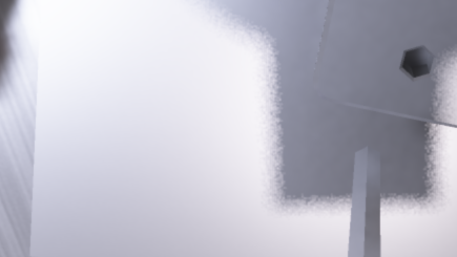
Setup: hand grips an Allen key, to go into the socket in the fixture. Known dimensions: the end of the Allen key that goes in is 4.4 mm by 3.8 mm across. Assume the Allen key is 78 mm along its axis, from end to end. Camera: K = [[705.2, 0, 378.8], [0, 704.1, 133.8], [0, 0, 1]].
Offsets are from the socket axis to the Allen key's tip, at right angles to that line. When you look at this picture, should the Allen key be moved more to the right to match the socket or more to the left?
right
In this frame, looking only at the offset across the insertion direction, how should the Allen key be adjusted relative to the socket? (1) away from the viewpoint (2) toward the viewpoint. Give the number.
2
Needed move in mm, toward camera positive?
11.7 mm
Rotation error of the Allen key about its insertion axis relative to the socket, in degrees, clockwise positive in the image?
-13.2
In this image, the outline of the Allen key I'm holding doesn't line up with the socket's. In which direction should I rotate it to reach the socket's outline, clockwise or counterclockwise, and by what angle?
Clockwise, 13.2°.
